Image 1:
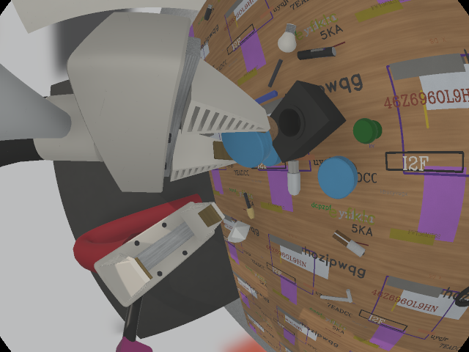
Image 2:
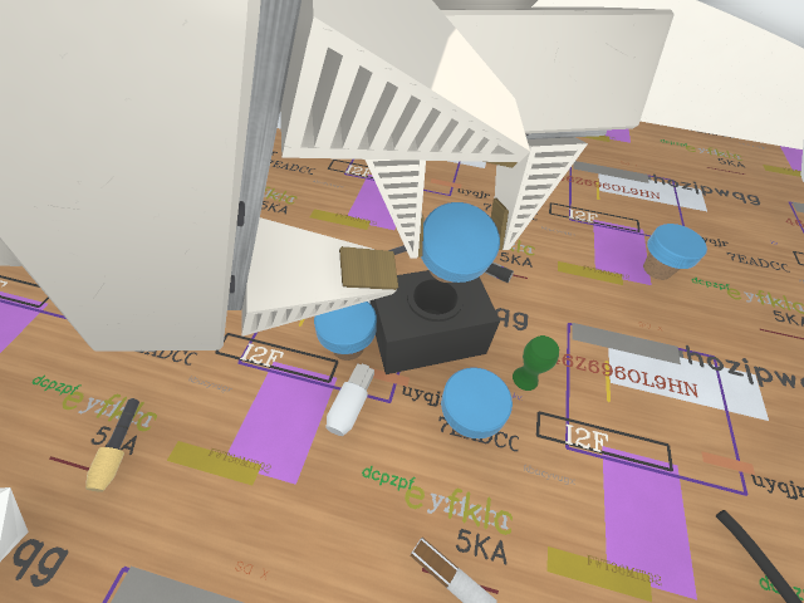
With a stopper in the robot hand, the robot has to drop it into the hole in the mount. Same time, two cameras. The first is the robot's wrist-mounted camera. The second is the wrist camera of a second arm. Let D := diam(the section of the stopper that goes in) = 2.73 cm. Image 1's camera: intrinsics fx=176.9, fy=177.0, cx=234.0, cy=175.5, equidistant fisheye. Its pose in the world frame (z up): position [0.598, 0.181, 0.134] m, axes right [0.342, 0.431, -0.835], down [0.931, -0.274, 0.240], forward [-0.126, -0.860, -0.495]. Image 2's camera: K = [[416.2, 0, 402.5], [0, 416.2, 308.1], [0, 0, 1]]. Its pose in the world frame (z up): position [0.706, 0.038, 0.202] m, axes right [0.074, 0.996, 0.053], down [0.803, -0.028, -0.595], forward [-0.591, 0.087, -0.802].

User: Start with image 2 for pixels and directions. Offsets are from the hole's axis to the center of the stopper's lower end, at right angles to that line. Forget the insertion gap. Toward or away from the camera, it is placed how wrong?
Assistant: Too much toward the camera
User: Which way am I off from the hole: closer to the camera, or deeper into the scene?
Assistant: Closer to the camera.
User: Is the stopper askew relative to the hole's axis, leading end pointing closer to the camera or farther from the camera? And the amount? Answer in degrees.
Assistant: Farther, 18°
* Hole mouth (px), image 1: (289, 122)
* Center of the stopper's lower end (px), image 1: (266, 127)
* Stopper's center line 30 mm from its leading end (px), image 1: (243, 142)
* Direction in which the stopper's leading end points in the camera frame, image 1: [0.66, -0.53, 0.53]
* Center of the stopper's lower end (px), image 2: (447, 264)
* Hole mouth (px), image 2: (435, 296)
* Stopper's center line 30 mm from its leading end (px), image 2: (459, 239)
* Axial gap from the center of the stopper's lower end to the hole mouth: 33.6 mm
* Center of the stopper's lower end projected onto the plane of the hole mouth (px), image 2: (439, 301)
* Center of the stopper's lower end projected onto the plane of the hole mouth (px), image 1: (292, 125)
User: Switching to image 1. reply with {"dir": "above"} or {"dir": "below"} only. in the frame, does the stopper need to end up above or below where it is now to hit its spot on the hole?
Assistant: {"dir": "above"}
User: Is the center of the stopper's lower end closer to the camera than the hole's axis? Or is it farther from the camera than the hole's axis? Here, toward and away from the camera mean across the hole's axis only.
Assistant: Closer
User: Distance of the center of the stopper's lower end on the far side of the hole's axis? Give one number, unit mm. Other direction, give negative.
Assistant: -3.5
